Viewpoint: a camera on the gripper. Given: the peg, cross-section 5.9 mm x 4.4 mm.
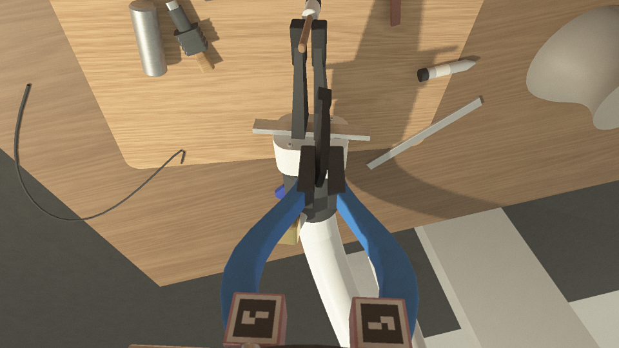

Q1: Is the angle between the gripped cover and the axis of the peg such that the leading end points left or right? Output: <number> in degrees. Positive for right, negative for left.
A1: -3
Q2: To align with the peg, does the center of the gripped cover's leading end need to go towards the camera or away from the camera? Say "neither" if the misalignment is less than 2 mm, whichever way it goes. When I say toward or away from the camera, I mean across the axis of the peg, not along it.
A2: towards
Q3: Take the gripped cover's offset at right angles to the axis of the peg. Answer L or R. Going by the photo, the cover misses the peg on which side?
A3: R
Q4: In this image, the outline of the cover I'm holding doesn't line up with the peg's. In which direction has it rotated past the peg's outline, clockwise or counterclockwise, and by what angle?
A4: Clockwise, 13°.
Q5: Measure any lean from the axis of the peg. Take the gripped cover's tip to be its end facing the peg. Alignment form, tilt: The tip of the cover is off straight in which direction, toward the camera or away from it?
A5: The tip is off straight by 5° away from the camera.
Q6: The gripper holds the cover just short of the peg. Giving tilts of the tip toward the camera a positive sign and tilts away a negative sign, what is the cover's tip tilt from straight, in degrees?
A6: -5°
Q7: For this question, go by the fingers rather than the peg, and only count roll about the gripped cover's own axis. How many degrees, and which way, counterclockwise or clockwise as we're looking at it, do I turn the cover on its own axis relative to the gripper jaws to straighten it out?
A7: 13 degrees counterclockwise
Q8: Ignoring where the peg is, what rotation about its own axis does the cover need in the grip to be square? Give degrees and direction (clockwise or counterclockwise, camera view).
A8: 13° counterclockwise
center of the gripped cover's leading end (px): [323, 94]
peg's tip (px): [301, 48]
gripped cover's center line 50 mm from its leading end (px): [322, 141]
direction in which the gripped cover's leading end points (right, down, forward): [0.04, -0.69, 0.73]
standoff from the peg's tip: 1.3 mm
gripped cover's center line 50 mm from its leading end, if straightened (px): [315, 146]
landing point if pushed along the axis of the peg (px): [323, 93]
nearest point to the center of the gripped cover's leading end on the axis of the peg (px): [301, 49]
